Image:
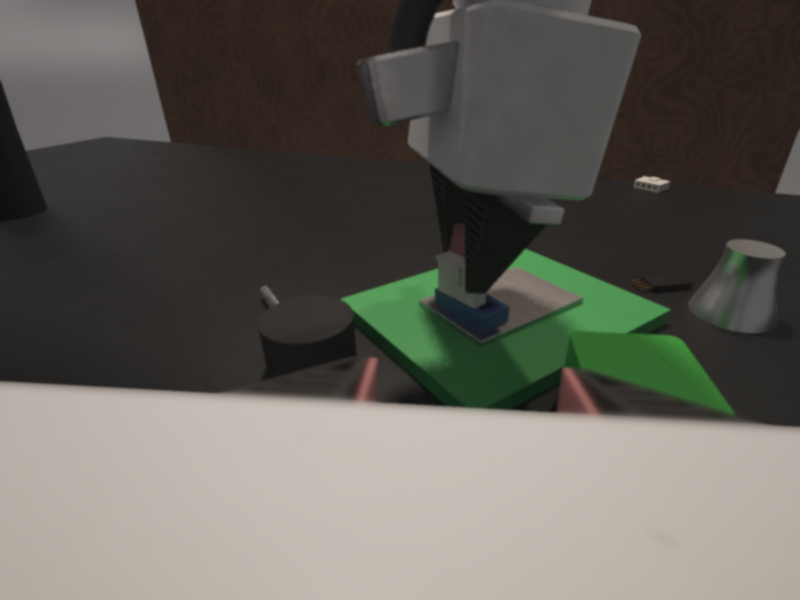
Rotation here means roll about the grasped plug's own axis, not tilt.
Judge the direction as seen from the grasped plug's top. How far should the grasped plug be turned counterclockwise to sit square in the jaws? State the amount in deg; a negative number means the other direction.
-26
